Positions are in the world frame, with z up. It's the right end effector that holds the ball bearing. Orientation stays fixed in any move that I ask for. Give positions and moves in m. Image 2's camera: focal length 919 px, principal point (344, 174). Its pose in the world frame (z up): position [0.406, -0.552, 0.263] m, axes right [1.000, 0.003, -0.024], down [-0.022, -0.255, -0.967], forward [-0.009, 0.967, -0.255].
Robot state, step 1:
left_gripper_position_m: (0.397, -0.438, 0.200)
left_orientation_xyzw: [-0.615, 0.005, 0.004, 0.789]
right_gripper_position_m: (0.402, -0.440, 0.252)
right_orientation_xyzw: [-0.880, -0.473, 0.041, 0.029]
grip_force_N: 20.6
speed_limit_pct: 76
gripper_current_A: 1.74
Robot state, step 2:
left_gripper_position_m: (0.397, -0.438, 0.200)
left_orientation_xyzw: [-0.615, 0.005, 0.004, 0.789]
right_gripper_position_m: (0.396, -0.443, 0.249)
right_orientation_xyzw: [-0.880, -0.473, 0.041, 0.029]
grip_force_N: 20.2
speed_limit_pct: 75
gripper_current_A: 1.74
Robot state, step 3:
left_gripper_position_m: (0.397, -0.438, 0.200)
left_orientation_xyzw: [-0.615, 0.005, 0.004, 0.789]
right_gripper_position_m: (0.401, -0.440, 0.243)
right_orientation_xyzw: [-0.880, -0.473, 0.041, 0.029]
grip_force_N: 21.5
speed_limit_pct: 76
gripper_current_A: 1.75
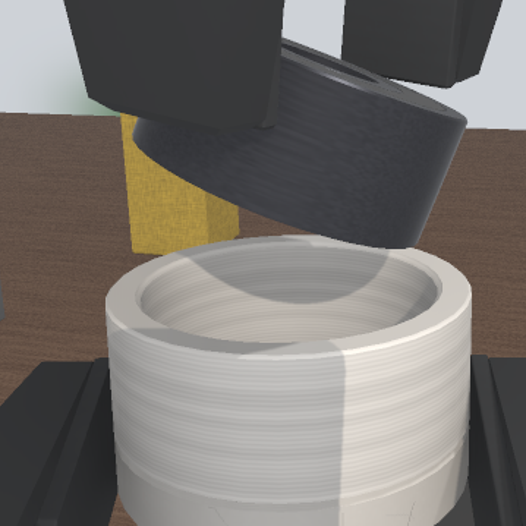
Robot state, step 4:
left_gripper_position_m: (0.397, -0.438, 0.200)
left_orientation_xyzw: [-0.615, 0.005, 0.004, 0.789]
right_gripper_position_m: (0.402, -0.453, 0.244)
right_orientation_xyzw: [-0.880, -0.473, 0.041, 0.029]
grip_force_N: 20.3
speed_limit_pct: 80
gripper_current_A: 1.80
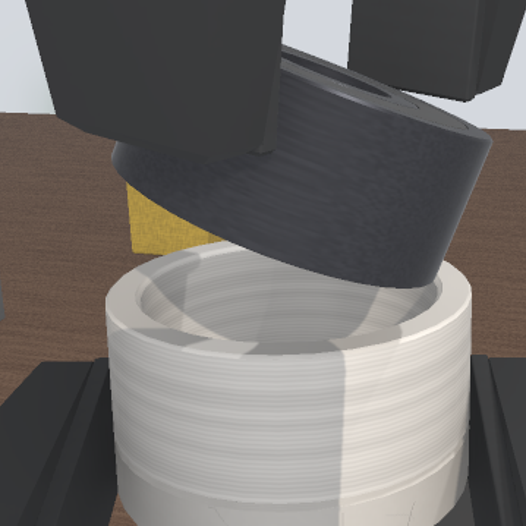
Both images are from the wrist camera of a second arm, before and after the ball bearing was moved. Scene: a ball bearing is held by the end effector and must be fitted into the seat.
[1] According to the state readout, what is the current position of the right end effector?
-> (0.402, -0.453, 0.244)
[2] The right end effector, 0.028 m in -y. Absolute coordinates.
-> (0.402, -0.481, 0.244)
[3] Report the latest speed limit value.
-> 80%
